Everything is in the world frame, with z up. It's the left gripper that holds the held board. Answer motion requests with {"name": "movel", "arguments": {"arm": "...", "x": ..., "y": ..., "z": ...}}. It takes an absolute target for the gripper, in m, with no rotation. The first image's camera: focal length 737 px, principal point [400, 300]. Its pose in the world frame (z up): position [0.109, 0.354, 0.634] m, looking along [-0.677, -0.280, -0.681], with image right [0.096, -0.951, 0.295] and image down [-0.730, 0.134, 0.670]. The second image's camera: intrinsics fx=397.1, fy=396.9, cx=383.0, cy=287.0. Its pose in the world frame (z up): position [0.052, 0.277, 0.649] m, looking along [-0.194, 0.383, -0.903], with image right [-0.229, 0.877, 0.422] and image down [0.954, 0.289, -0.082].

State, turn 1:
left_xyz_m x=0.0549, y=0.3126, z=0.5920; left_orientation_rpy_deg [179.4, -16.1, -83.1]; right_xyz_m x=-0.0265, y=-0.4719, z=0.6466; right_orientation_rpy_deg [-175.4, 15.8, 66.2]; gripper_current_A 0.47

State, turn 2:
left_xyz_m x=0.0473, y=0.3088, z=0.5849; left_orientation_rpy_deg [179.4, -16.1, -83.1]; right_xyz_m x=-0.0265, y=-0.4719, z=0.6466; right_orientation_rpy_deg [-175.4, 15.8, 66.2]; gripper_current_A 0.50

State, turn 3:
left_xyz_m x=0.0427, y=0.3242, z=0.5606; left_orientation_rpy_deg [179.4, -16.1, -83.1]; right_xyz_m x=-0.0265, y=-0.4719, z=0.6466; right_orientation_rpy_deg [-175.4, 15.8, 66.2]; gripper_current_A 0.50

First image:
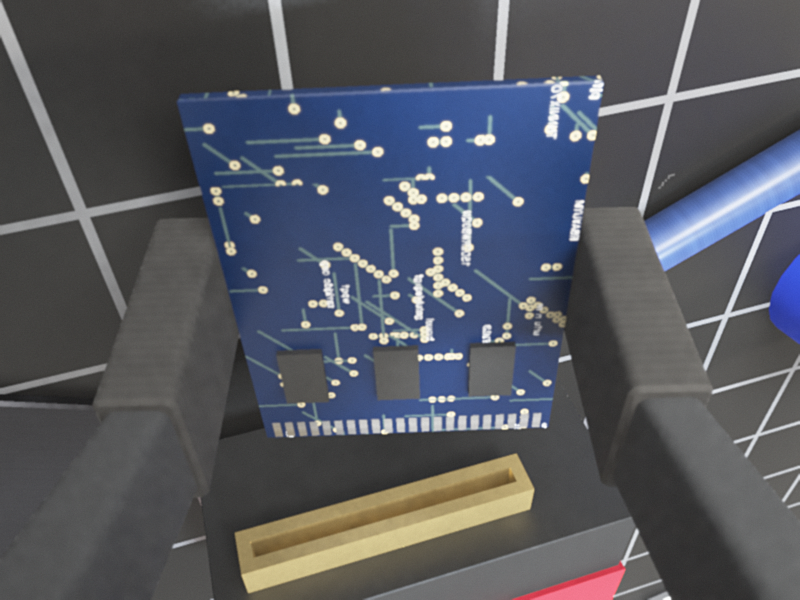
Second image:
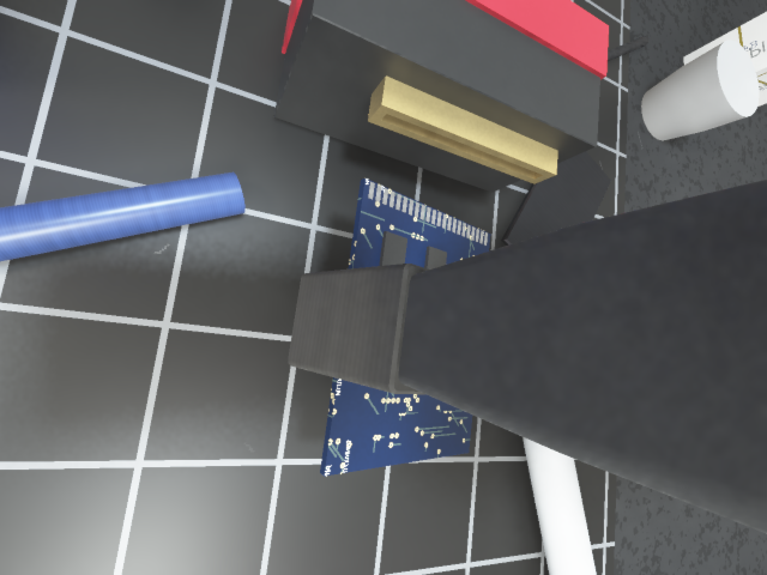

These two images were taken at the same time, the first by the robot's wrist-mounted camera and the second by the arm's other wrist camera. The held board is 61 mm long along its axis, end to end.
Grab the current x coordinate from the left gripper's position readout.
0.0427
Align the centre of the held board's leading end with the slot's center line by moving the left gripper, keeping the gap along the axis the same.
{"name": "movel", "arguments": {"arm": "left", "x": 0.0421, "y": 0.3294, "z": 0.5650}}
